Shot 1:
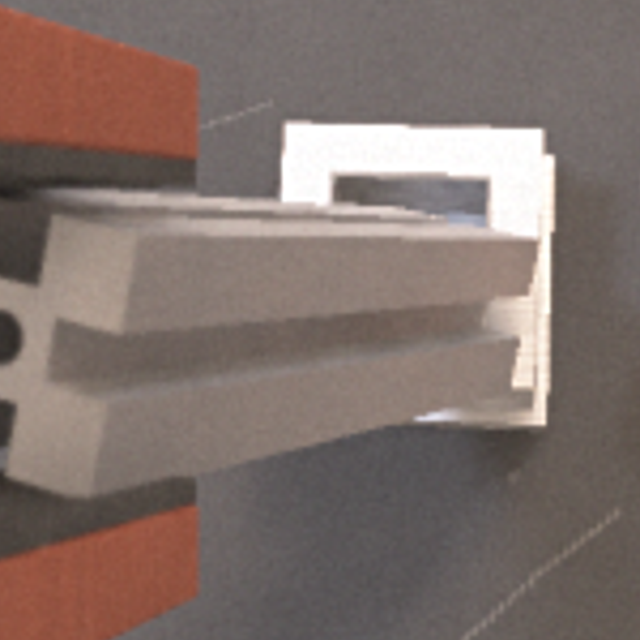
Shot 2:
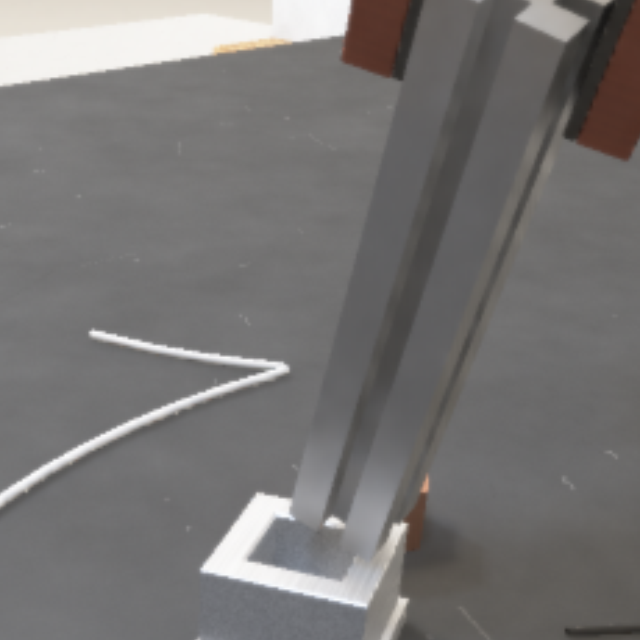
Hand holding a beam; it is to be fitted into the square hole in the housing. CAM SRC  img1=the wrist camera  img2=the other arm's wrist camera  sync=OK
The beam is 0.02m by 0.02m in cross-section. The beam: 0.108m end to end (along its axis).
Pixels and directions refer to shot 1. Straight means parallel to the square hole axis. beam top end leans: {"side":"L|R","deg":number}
{"side":"L","deg":18}

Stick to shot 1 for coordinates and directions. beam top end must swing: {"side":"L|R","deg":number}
{"side":"R","deg":18}

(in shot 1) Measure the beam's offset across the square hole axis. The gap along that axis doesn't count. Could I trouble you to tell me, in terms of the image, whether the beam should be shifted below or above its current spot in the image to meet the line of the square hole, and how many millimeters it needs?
Above, 8 mm

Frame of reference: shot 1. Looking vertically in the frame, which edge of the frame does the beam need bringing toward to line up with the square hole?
The top edge

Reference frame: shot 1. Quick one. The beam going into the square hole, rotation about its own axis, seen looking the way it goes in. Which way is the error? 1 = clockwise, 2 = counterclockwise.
1

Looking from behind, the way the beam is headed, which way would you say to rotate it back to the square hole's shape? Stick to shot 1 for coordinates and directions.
Counterclockwise.

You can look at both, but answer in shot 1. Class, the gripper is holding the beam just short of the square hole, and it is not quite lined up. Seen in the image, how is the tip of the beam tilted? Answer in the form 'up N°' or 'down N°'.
up 12°

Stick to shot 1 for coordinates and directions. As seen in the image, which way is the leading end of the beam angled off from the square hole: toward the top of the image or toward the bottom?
top

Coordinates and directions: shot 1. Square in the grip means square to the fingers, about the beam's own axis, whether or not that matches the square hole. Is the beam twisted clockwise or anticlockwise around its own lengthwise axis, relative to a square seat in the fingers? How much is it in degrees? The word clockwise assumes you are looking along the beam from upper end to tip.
clockwise, 12°
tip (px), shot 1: [451, 299]
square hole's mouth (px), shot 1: [407, 252]
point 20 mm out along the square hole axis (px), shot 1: [401, 217]
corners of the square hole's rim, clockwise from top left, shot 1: [333, 174], [488, 179], [482, 332], [325, 326]
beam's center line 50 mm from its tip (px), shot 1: [300, 312]
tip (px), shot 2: [352, 509]
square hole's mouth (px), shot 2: [307, 544]
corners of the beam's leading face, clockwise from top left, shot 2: [336, 459], [415, 505], [369, 563], [288, 514]
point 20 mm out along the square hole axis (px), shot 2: [314, 459]
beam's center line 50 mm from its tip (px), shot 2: [414, 325]
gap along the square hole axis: 7 mm
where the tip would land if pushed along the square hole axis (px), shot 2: [349, 537]
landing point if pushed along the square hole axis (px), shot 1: [452, 309]
